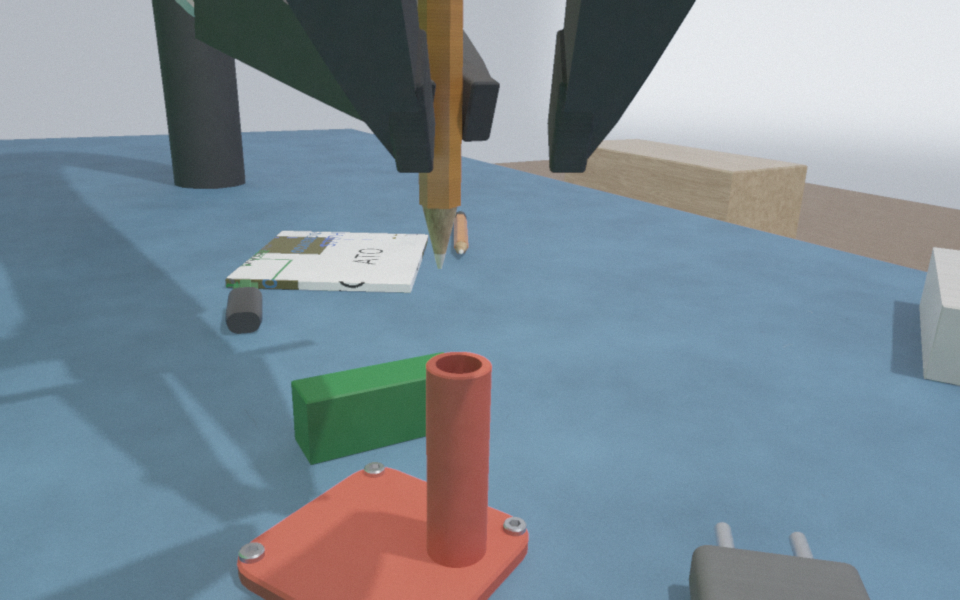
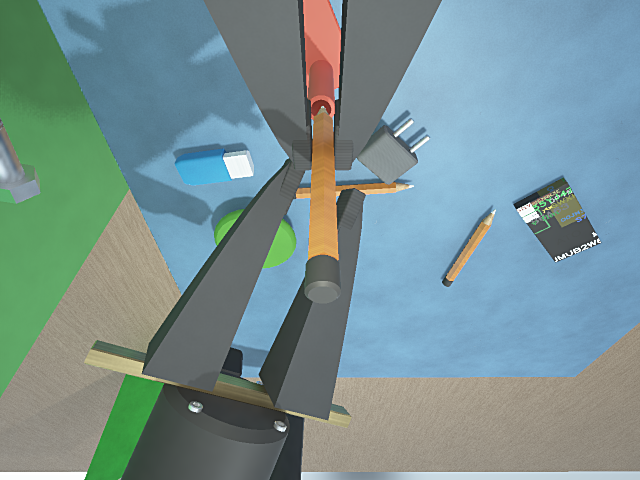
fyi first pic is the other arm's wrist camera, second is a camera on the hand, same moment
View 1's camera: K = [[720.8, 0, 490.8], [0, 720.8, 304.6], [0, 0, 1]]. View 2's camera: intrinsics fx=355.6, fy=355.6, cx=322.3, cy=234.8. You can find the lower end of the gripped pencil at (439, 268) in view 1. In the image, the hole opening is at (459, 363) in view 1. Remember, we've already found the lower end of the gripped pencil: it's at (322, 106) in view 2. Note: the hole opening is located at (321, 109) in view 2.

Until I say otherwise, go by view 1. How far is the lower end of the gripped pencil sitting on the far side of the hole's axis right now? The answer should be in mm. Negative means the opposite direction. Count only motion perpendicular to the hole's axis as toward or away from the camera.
10.1

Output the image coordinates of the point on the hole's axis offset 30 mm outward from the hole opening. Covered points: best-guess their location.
(460, 238)

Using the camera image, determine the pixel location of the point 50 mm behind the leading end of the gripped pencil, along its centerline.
(440, 43)

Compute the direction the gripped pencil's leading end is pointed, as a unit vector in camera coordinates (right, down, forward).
[-0.03, 0.94, 0.33]

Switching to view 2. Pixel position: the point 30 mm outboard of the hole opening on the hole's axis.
(320, 138)

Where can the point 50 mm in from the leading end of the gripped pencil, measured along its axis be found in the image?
(322, 167)

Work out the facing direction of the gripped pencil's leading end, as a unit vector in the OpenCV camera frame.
[0.00, -0.71, 0.70]

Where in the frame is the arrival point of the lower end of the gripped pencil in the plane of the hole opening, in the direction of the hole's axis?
(322, 89)

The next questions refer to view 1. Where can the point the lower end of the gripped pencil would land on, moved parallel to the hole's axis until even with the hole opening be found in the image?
(439, 347)
